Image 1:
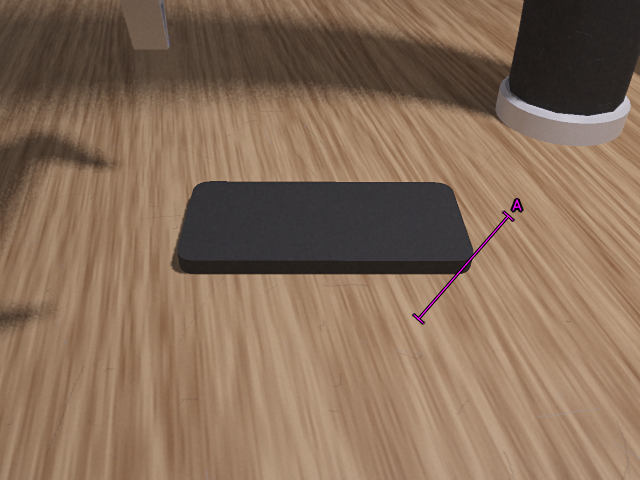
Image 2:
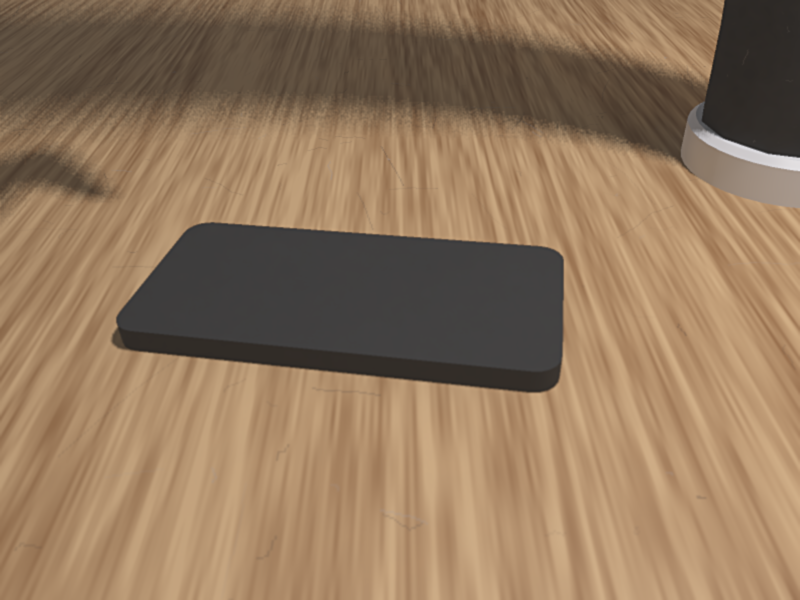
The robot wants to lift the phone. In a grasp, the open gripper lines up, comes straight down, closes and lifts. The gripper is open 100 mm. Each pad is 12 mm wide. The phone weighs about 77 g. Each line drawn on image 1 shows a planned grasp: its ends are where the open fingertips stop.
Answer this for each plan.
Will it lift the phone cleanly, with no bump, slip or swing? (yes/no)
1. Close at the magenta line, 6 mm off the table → no
